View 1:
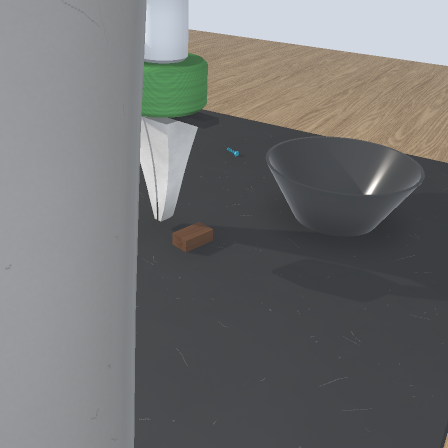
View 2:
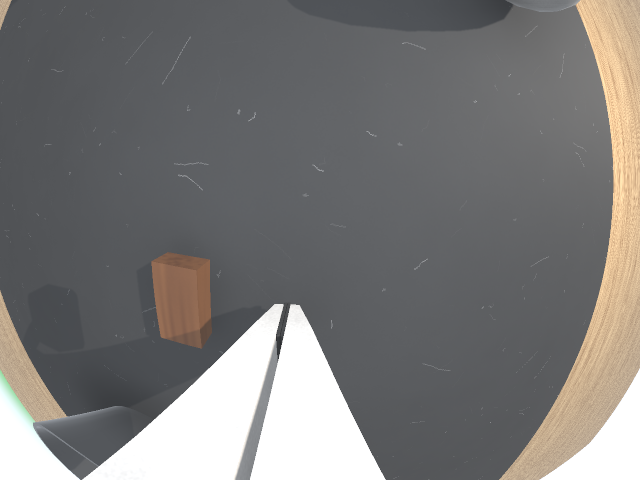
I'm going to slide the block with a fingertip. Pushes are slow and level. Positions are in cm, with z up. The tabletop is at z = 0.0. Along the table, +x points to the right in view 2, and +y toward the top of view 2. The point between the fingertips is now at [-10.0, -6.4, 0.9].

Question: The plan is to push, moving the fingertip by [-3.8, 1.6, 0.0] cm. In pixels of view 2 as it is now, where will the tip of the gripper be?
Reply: [189, 280]

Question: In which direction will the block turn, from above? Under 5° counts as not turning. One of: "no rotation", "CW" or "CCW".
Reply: CCW

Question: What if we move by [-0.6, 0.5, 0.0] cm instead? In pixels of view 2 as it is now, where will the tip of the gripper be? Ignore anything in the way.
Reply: [270, 311]

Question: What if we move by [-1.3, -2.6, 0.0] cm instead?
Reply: [261, 370]
